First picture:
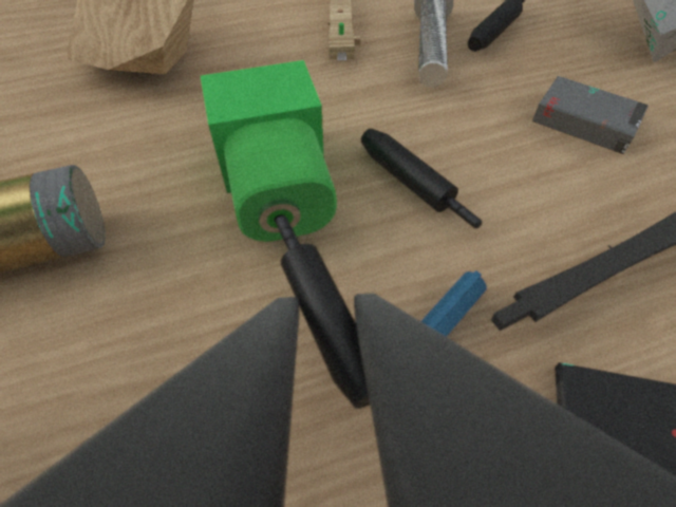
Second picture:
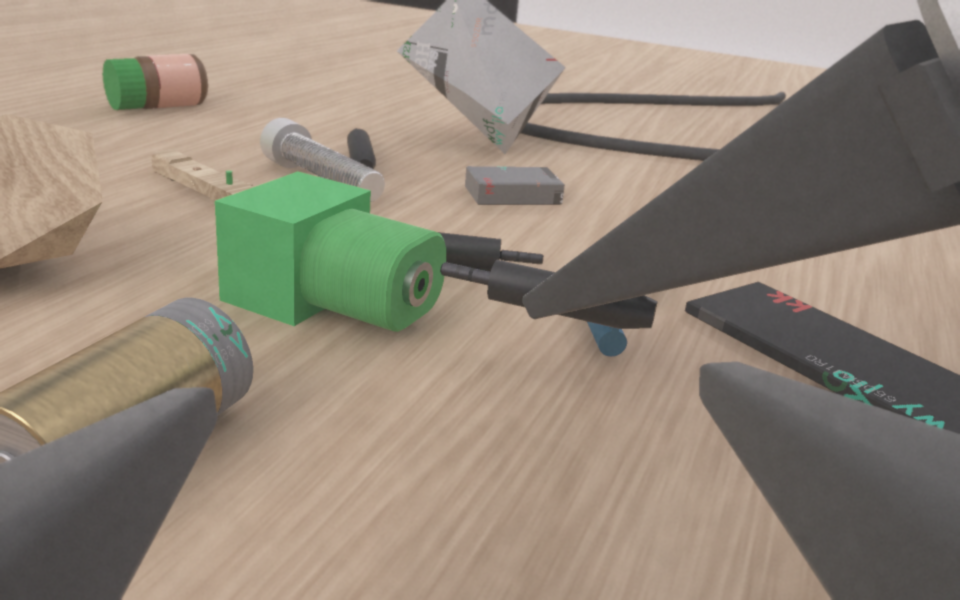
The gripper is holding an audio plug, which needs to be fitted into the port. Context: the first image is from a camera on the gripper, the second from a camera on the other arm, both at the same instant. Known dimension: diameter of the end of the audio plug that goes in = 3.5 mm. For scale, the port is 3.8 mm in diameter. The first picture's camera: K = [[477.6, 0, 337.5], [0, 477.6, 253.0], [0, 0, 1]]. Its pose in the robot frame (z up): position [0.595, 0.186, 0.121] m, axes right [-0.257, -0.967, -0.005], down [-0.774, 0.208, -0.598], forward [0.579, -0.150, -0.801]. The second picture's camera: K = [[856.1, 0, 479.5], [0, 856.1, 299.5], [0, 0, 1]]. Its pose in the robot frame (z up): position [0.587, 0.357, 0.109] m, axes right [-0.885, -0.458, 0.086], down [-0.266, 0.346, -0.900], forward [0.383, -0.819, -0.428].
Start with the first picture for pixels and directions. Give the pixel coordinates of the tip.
(280, 219)

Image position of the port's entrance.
(280, 218)

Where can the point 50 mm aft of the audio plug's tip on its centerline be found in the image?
(359, 381)

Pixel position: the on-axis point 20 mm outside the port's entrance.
(294, 273)

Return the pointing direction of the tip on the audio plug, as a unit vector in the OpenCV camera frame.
[-0.40, -0.73, 0.55]

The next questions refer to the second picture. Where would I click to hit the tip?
(441, 268)

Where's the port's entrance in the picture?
(421, 284)

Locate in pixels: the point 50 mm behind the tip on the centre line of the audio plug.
(635, 310)

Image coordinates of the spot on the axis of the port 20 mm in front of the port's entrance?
(489, 305)

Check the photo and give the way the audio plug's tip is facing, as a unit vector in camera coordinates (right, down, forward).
[-0.94, -0.21, 0.25]

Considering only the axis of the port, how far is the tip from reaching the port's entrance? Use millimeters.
5.8 mm

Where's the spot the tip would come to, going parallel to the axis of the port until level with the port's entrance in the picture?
(422, 262)

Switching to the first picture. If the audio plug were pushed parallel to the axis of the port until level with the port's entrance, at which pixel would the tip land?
(276, 204)

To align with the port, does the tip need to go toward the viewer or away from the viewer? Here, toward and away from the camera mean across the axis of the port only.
Away

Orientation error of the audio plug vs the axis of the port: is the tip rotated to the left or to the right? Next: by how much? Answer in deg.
Left, 9°

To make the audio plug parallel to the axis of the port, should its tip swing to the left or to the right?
Right
